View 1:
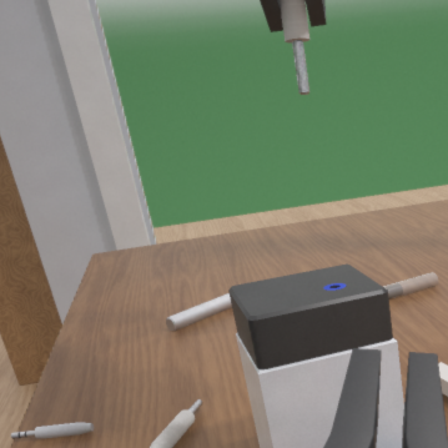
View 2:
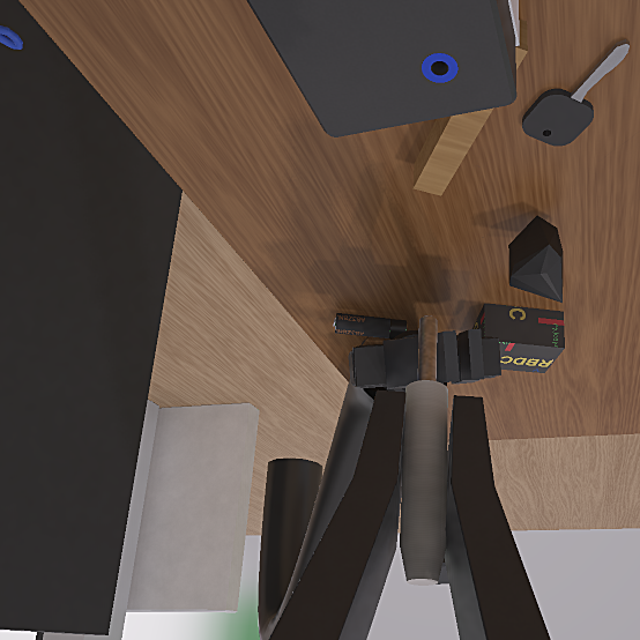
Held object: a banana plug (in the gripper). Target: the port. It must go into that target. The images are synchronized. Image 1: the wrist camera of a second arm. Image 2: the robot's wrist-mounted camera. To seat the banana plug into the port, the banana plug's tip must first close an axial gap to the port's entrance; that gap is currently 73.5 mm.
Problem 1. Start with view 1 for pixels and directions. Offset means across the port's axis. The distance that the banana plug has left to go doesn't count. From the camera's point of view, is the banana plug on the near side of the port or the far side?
The far side.
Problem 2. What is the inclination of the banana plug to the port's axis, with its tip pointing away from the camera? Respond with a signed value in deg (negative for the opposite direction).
-6
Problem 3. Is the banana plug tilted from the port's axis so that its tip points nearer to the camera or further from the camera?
Nearer
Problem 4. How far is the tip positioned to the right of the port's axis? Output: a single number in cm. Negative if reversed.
-0.10
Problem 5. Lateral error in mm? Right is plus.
-1.0 mm
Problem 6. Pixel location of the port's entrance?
(334, 286)
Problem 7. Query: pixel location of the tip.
(304, 94)
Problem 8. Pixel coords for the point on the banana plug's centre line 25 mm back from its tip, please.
(294, 19)
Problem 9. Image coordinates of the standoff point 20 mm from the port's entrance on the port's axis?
(328, 238)
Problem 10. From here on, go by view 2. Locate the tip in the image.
(428, 318)
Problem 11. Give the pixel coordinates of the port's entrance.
(439, 68)
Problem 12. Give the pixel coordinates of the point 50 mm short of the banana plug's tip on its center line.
(423, 537)
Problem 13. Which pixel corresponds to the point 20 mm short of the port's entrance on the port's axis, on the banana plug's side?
(438, 130)
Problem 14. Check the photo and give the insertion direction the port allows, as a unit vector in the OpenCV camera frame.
[0.02, -0.95, 0.32]
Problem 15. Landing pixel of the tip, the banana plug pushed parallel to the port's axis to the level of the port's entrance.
(435, 62)
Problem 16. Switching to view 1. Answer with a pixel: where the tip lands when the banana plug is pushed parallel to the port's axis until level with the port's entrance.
(332, 285)
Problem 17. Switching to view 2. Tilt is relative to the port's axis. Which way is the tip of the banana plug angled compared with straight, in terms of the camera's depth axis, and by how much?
Away from the camera, 6°
